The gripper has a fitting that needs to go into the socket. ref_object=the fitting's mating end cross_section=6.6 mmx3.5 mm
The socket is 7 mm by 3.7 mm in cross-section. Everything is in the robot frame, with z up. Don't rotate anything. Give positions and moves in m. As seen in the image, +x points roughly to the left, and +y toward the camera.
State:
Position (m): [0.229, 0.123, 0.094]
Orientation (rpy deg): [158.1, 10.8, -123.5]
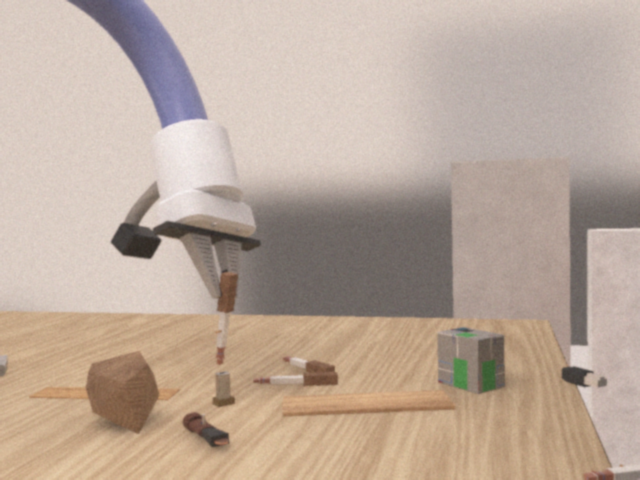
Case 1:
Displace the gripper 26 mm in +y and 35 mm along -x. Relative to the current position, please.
[-0.035, 0.026, 0.000]
